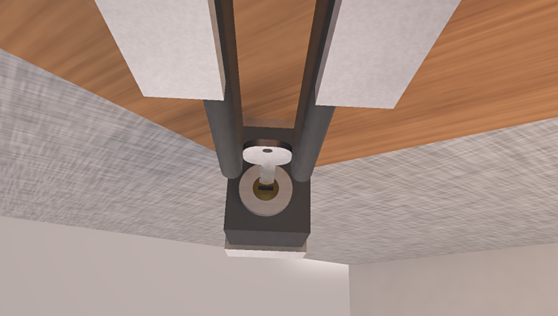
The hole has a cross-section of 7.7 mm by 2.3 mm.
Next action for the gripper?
It's lined up and straight, so push it straight in.
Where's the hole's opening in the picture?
(265, 188)
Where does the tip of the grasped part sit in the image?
(266, 182)
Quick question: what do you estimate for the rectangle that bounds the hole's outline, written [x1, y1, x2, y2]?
[258, 185, 273, 190]
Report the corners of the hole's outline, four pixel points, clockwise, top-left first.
(258, 185), (273, 186), (273, 190), (258, 189)
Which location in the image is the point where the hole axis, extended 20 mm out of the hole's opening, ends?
(266, 174)
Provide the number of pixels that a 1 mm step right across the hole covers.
2.0
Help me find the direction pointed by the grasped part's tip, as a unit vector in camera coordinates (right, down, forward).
[-0.04, 0.37, 0.93]
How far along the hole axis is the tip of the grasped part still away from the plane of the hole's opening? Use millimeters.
8.4 mm
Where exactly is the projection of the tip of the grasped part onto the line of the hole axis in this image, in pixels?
(266, 182)
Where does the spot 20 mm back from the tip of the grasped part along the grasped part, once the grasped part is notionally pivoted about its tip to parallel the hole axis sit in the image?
(266, 168)
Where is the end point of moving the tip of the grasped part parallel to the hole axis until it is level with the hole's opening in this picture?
(265, 187)
